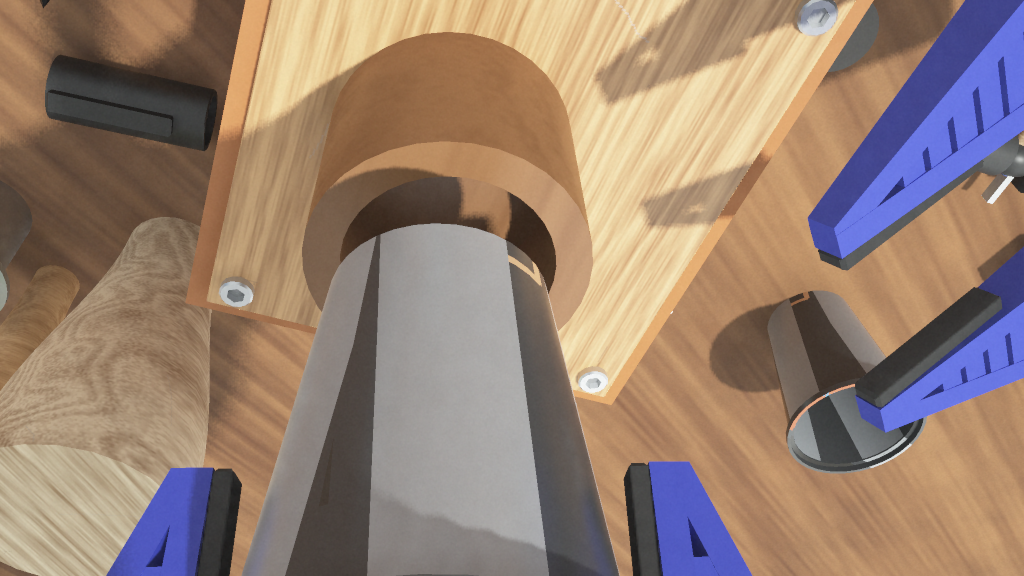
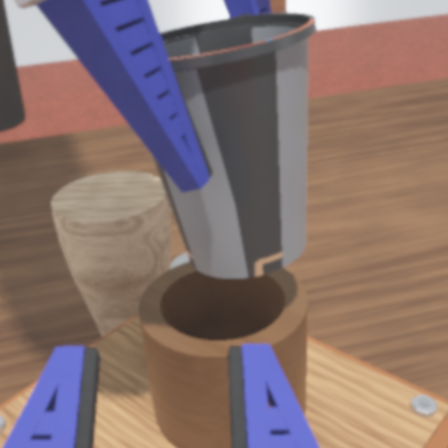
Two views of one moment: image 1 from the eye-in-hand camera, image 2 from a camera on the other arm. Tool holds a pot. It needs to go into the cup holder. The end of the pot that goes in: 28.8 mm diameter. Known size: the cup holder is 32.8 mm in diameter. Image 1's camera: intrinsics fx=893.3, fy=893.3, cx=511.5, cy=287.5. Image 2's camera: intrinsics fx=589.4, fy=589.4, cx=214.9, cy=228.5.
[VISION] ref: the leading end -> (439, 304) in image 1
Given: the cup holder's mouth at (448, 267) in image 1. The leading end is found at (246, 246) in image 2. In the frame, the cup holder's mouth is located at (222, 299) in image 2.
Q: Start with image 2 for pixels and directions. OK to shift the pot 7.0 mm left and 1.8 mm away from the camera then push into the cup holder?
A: Not yet. Swing the pot's rear end 6 degrees right and 2 degrees toward the camera, pivoting on its leading end. Then make that move, and push it straight in.
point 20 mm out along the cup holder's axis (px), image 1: (447, 359)
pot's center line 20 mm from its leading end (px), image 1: (436, 429)
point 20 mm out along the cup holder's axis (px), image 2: (217, 233)
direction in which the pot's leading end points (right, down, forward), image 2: [0.17, 0.88, 0.44]
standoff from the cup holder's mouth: 16.9 mm
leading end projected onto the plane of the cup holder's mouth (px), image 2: (249, 302)
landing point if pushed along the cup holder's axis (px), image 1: (441, 229)

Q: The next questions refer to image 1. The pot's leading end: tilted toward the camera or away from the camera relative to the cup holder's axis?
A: toward

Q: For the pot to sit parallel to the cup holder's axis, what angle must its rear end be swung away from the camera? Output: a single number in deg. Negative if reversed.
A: -6
